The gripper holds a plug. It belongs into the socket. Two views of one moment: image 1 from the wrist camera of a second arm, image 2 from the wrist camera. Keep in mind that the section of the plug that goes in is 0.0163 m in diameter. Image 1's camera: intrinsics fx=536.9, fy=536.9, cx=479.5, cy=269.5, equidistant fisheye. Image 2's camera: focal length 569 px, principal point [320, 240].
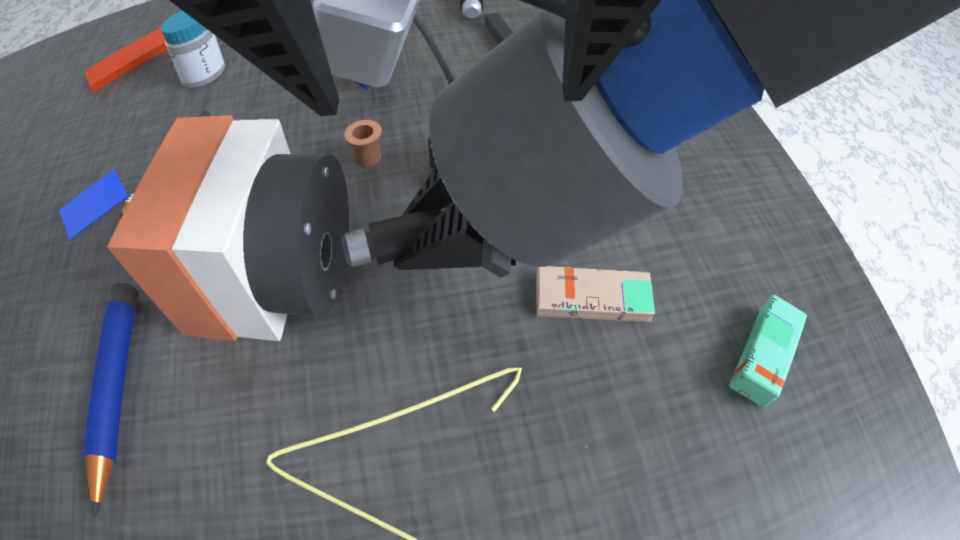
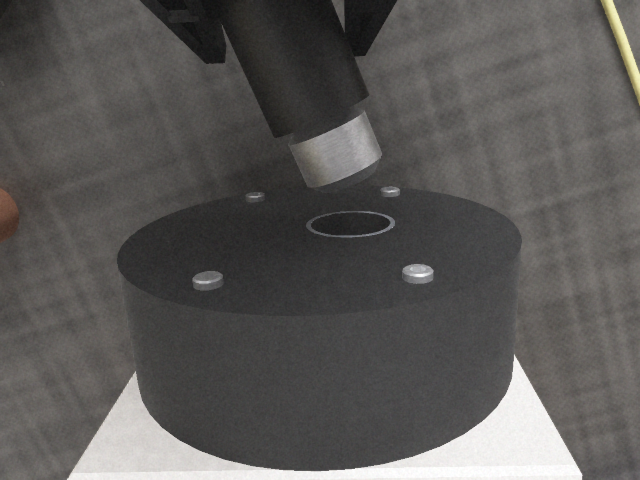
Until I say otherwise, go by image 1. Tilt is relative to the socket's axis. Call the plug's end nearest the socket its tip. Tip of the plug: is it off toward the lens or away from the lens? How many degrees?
Toward the lens, 12.7°
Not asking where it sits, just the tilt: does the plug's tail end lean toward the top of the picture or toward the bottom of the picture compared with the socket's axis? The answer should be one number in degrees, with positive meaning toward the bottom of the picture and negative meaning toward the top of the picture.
-16.8
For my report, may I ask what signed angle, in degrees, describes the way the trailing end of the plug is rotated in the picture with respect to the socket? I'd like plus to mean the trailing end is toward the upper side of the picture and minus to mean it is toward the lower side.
+16.8°
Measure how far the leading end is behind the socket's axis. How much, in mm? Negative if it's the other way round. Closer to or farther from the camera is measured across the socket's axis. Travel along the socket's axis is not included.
-0.7
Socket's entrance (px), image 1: [326, 251]
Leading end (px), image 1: [344, 251]
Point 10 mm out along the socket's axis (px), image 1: [346, 252]
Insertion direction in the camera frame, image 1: [-1.00, -0.06, 0.02]
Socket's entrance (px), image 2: [350, 223]
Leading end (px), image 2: [349, 180]
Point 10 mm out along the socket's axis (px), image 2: [348, 176]
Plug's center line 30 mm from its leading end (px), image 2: [286, 36]
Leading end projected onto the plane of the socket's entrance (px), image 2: [350, 224]
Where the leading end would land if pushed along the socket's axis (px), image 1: [325, 250]
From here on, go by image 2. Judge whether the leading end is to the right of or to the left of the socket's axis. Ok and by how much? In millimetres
0.0 mm
